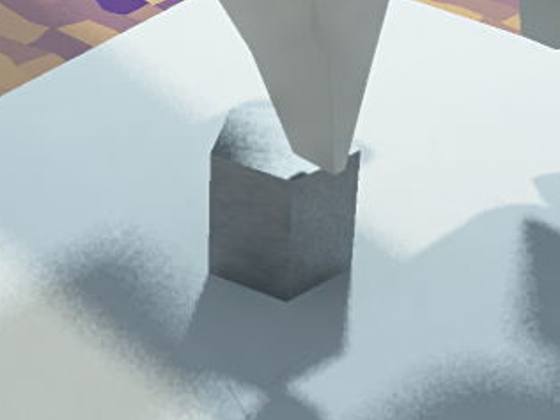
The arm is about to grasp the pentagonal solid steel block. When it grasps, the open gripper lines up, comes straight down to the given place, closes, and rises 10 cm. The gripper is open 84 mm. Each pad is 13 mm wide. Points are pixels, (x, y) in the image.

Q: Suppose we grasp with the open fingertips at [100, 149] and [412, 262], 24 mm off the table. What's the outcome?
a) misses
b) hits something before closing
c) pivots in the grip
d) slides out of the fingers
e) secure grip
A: e
